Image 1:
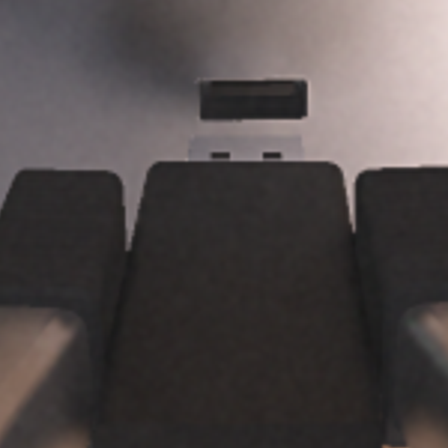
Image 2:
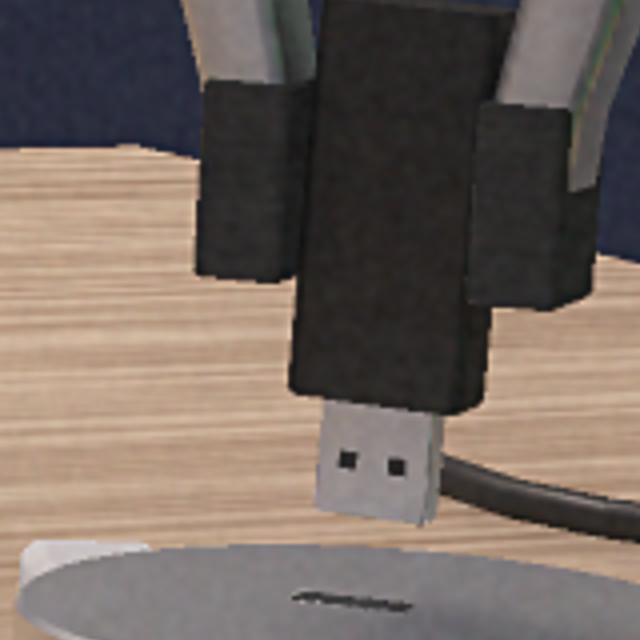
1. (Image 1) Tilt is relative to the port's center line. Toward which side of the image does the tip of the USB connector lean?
Right
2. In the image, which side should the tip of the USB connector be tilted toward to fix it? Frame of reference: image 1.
Left
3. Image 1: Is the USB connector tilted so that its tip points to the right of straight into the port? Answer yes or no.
yes
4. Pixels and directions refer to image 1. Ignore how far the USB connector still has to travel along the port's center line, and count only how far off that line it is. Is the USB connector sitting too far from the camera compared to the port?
Yes
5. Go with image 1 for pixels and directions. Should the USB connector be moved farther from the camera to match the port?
No
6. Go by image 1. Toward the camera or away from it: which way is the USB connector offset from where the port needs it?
Away
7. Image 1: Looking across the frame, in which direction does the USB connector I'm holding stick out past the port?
To the left.
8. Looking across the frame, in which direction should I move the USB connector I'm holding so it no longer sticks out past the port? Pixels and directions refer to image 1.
To the right.
